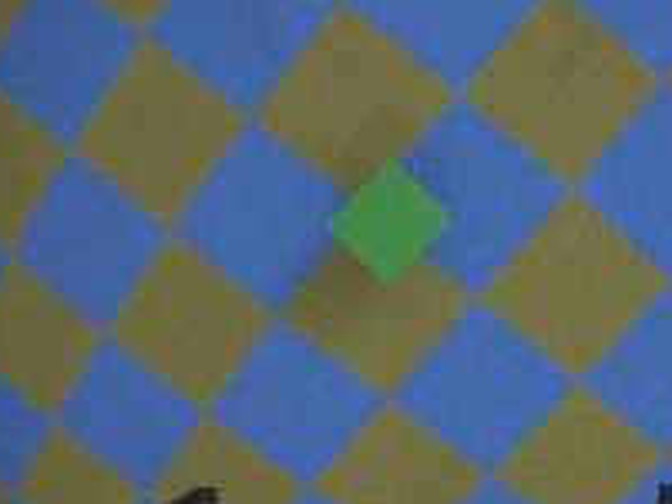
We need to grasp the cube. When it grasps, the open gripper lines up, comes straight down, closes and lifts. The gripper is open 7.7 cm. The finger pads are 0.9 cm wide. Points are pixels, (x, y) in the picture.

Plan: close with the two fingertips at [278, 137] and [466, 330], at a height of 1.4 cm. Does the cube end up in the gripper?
Yes.
